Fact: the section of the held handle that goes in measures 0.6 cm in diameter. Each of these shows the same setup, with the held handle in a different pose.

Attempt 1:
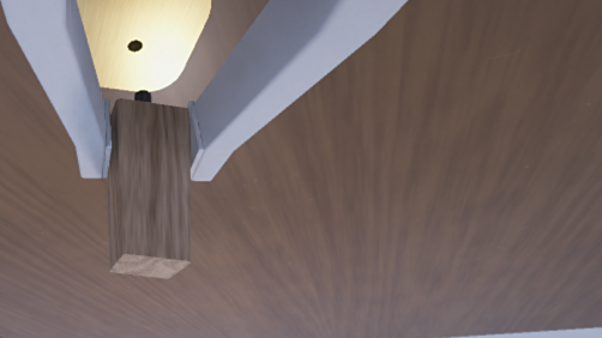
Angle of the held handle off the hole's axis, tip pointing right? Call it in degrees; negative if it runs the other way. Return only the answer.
3.5

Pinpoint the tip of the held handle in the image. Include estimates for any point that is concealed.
(142, 94)

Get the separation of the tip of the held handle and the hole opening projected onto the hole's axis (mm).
29.3 mm

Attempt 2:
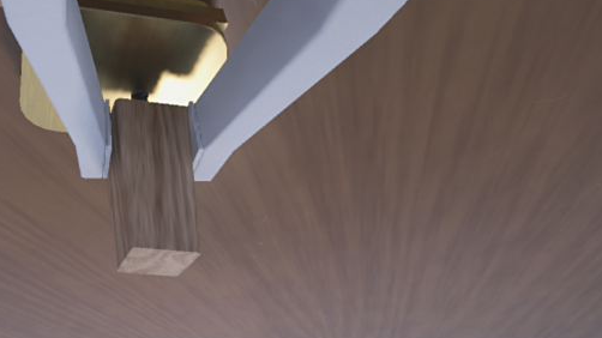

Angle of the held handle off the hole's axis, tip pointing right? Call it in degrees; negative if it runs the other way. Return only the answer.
0.0

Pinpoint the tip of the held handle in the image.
(139, 96)

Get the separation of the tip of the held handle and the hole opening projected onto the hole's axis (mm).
0.2 mm
